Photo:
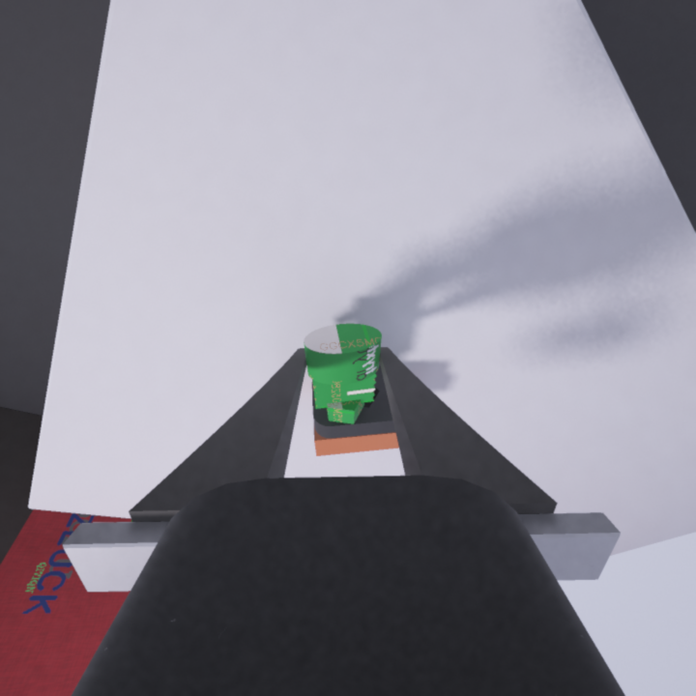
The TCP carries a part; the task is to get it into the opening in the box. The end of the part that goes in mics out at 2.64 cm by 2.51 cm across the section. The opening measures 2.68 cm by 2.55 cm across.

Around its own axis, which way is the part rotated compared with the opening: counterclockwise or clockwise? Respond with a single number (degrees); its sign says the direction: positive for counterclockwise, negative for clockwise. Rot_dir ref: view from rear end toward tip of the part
3
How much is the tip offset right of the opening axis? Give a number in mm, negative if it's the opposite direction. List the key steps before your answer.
Tip at [344, 408], opening at [360, 392]
Gap along the axis ≈ 0.2 mm
Pushed straight in, it lands at [344, 408]
Its miss has a component of 15.7 px left
Scale that way ≈ 1.46 px/mm
Offset = 15.7 / 1.46 = 10.8 mm
Final answer: -10.8
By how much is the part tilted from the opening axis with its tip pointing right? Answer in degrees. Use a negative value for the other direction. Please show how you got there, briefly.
Tip at [344, 408]
50 mm back along its center line: [343, 355]
If it were straight, that would be at [343, 355]
The difference has a component of 0.0 px left
At about 1.79 px/mm, that's 0.0 / 1.79 = 0.0 mm
Its rear end leans asin(0.0 / 50) = 0° that way
Final answer: 0
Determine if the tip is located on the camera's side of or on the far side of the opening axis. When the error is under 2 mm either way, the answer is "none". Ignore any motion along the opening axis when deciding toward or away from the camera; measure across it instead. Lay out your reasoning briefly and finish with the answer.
Tip at [344, 408], opening at [360, 392]
Gap along the axis ≈ 0.2 mm
Pushed straight in, it lands at [344, 408]
Its miss has a component of 16.6 px towards the camera
Scale that way ≈ 1.18 px/mm
Offset = 16.6 / 1.18 = 14.1 mm
Final answer: Camera's side
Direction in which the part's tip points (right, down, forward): [0.00, 0.73, 0.69]
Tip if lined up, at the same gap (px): [360, 392]
